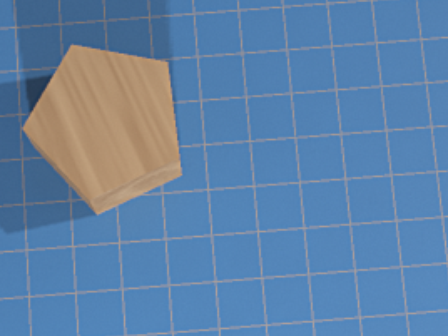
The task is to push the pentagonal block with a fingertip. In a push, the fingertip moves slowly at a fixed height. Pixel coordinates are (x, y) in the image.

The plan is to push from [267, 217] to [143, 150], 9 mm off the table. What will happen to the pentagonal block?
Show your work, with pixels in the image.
In the image, it goes mostly left.
The center of mass is at [109, 128]. Projected to the push's height, it's at [111, 133].
The push's line passes through the center of mass.
Pushing left, through the center of mass, slides it with almost no turn.
Answer: It slides along with almost no turn.
